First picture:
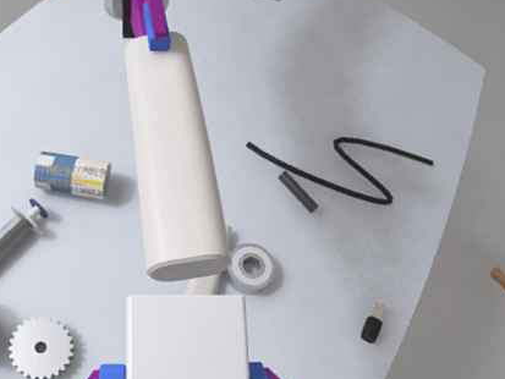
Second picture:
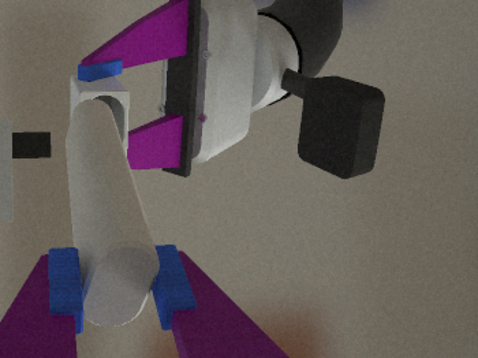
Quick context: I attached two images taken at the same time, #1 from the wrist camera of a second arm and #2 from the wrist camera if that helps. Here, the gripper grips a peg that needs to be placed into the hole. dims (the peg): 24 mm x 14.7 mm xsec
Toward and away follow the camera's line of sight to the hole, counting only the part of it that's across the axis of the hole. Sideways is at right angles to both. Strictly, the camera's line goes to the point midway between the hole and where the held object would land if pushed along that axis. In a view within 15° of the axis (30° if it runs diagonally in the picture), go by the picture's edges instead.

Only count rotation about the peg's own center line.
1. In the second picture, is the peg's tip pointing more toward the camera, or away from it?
Away

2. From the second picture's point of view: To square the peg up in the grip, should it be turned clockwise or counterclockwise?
Counterclockwise
